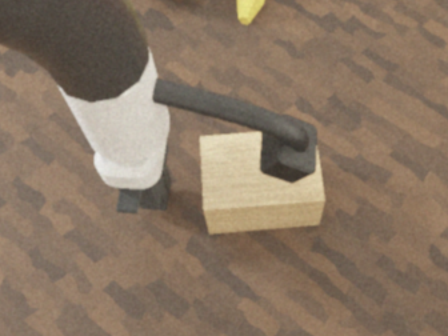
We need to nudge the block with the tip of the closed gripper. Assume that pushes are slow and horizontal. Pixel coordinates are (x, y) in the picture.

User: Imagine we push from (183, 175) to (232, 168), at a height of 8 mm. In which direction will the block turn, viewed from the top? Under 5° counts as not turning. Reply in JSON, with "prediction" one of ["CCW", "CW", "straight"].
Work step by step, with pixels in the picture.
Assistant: In the picture, it goes mostly right.
The center of mass is at (261, 181). Projected to the push's height, it's at (261, 190).
The push's line passes above the center of mass.
Pushing right, above the center of mass, turns it clockwise.
Answer: {"prediction": "CW"}
